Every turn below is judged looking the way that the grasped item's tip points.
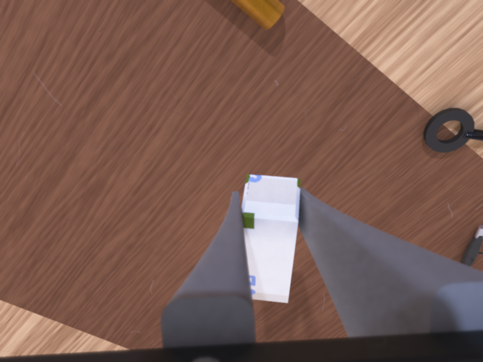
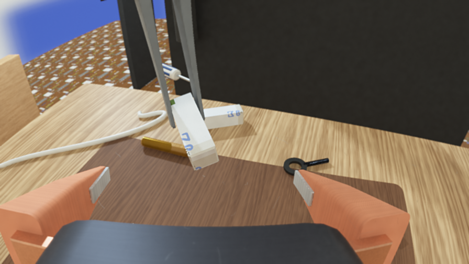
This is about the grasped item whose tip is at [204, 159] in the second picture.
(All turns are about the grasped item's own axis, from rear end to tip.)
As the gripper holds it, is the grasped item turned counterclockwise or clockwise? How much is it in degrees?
10.0 deg clockwise
